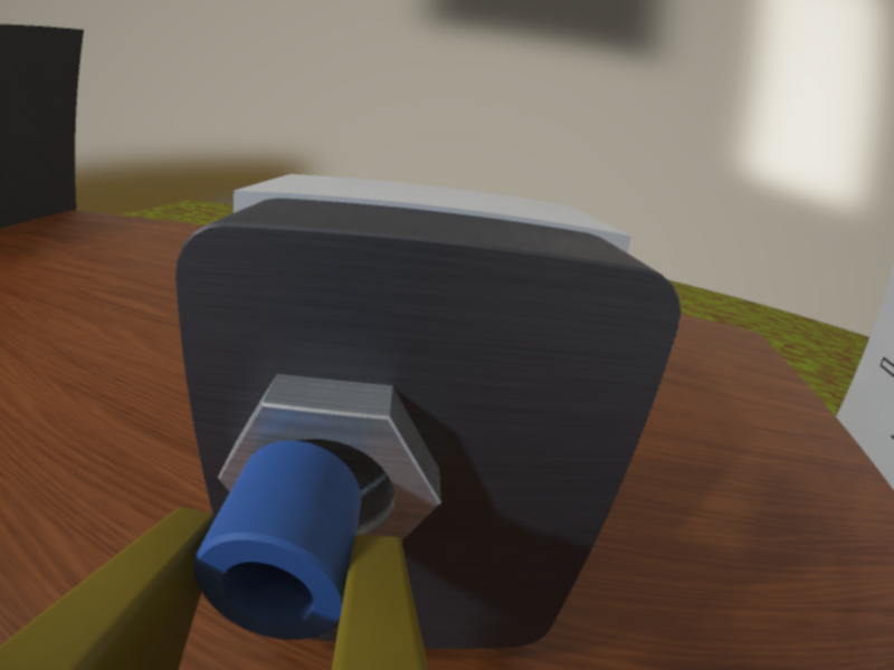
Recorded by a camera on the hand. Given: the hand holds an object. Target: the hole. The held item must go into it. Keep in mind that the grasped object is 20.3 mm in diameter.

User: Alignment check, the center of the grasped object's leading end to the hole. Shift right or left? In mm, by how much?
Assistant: right, 4.2 mm
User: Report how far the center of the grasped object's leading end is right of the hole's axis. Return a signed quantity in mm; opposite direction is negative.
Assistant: -4.2
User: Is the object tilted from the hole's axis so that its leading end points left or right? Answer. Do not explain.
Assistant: right
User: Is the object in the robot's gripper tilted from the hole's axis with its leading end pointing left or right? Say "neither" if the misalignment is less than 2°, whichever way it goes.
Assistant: neither
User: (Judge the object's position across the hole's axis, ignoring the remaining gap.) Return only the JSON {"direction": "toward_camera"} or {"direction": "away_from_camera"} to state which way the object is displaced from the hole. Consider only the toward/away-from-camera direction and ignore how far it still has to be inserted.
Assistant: {"direction": "toward_camera"}
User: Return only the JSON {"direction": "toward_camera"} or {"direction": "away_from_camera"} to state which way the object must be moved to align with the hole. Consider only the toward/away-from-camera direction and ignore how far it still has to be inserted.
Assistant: {"direction": "away_from_camera"}
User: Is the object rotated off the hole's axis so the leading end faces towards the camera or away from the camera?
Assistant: away
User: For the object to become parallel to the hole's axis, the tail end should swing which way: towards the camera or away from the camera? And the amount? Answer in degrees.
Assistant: away, 7.2°
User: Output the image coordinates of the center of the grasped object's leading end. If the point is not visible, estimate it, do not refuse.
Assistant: [300, 493]
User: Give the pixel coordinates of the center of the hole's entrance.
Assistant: [325, 494]
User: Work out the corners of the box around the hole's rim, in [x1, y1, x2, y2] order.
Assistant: [258, 438, 394, 540]
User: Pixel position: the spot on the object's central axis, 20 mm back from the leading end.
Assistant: [272, 579]
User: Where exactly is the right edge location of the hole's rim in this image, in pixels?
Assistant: [392, 511]
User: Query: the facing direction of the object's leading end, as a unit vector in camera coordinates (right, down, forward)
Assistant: [-0.08, -0.28, 0.96]
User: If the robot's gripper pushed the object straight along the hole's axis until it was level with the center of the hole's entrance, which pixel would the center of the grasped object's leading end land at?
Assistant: [303, 481]
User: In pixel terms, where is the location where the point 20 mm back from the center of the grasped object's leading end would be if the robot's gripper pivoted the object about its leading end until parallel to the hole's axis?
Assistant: [274, 591]
